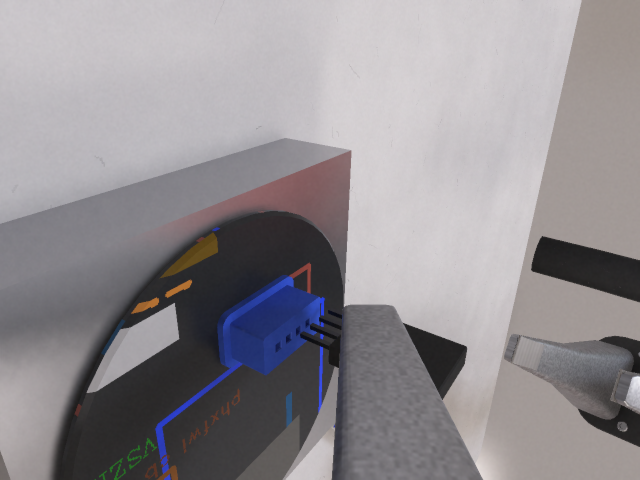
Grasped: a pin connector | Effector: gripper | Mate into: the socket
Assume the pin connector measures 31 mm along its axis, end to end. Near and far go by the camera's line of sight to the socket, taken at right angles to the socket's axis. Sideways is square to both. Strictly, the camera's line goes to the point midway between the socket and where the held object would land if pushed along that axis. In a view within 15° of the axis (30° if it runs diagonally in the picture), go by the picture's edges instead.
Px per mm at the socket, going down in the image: 4.7
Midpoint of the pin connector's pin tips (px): (315, 322)
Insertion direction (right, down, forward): [-0.82, -0.25, 0.51]
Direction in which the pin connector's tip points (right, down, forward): [-0.82, -0.25, 0.51]
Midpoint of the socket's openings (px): (294, 334)
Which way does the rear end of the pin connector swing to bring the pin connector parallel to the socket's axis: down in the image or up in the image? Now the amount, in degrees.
0.0 degrees
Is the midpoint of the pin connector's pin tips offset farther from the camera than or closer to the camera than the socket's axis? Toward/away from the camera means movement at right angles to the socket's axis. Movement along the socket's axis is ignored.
Farther
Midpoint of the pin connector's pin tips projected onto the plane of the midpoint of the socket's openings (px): (305, 317)
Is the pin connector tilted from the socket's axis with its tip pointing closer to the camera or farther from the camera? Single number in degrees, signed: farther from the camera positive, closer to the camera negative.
0.0
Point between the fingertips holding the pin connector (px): (366, 329)
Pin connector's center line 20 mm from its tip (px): (399, 356)
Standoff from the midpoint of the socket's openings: 2.7 mm
